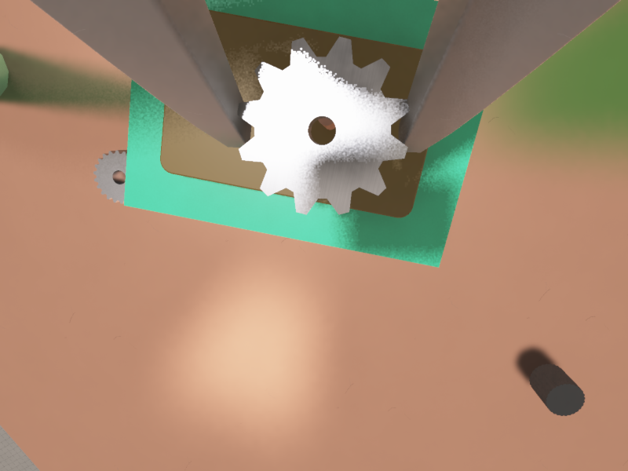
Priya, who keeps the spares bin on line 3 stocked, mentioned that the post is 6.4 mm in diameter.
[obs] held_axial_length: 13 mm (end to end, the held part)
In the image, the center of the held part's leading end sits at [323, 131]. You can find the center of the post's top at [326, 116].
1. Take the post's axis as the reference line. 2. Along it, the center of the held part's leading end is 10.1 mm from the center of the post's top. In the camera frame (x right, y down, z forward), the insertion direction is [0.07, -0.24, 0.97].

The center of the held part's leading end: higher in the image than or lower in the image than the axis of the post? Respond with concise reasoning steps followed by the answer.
Bottom at [323, 131], post at [326, 116]
Gap along the axis ≈ 10.1 mm
Pushed straight on, it lands at [325, 132]
Its miss has a component of 16.3 px down in the image
Scale that way ≈ 3.0 px/mm
Offset = 16.3 / 3.0 = 5.4 mm
So: Lower
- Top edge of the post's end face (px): [326, 106]
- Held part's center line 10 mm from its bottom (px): [322, 130]
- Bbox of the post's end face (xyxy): [317, 106, 335, 125]
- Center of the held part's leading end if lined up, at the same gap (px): [325, 114]
